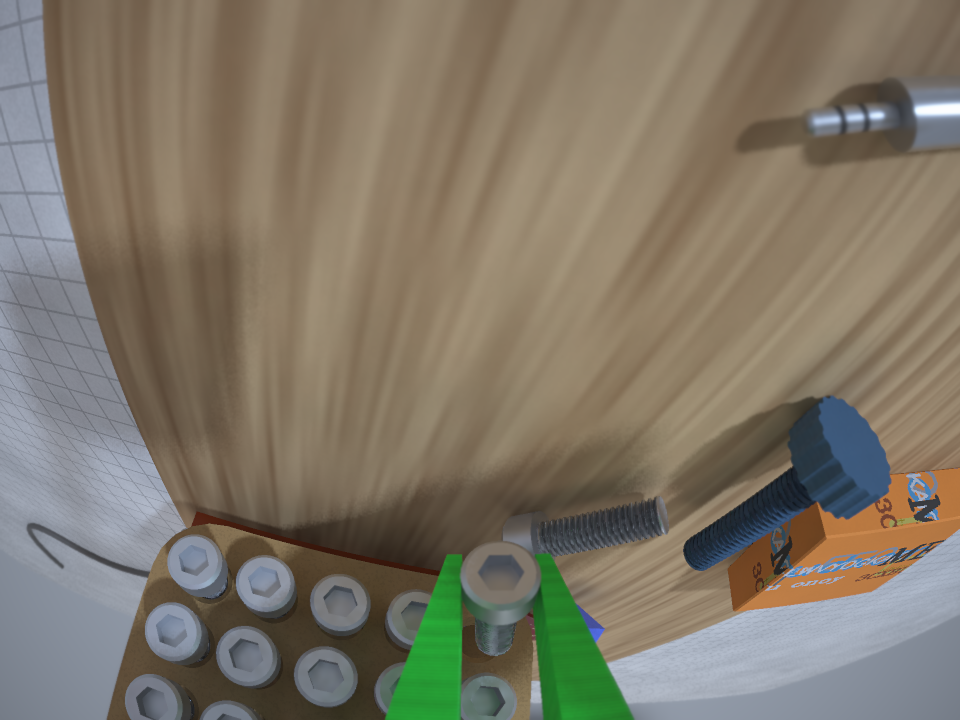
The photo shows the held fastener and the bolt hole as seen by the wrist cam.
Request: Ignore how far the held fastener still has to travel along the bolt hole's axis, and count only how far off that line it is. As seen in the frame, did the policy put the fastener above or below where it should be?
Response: Below
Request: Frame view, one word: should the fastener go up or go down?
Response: up
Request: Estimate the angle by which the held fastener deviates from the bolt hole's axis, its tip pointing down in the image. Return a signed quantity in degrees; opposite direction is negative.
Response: 8.3
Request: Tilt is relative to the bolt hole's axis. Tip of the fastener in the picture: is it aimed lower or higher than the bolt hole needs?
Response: lower
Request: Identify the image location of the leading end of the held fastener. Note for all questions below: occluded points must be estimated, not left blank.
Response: [494, 639]
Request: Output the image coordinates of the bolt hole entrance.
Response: [477, 639]
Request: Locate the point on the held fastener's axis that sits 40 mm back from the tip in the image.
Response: [500, 573]
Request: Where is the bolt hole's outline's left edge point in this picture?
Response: [458, 638]
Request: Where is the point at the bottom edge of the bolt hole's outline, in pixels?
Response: [477, 657]
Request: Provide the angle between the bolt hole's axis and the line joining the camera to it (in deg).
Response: 17.1°
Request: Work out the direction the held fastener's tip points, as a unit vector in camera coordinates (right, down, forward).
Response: [-0.01, 0.77, 0.64]
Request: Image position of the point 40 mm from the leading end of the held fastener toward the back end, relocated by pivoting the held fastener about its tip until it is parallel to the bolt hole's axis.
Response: [550, 601]
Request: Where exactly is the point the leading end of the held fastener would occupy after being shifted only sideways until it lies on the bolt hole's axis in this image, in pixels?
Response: [494, 627]
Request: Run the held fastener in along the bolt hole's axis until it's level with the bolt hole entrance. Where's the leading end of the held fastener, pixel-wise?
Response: [476, 649]
